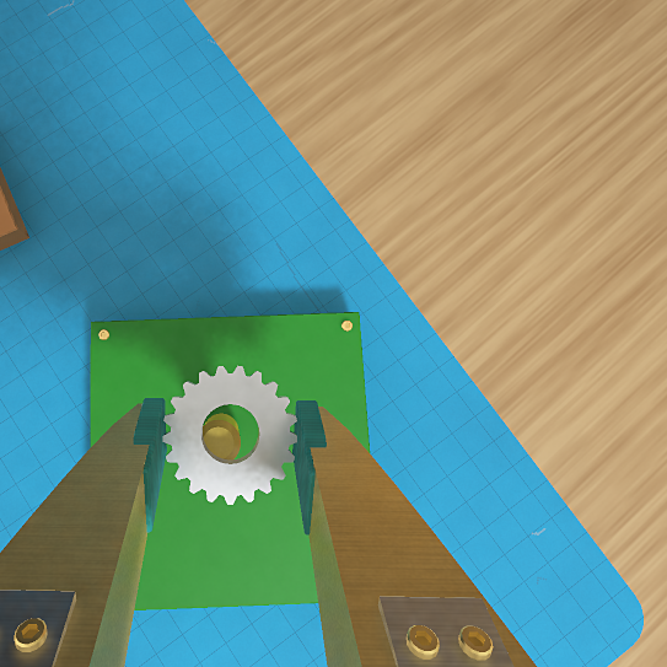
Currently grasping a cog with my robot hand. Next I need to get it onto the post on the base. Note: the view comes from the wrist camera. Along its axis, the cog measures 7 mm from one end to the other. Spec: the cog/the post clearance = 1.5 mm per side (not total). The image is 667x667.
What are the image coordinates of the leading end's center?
(230, 431)
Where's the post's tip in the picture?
(218, 443)
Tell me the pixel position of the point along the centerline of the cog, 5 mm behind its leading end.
(230, 433)
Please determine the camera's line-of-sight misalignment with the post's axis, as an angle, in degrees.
6°
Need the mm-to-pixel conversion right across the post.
3.4
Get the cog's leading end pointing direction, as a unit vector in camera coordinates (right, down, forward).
[0.00, 0.13, 0.99]
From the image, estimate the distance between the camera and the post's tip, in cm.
16.3 cm
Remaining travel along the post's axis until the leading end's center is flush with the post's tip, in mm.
Unclear when looking along the axis: about 0 to 8 mm. A side view would help.
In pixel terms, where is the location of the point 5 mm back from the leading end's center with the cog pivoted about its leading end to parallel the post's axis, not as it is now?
(230, 432)
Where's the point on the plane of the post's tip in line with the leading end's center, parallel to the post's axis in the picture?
(230, 430)
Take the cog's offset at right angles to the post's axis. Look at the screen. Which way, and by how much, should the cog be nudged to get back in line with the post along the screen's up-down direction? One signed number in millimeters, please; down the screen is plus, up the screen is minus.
+3.5 mm
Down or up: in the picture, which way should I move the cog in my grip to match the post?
down
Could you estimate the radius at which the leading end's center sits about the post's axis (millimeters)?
5.0 mm
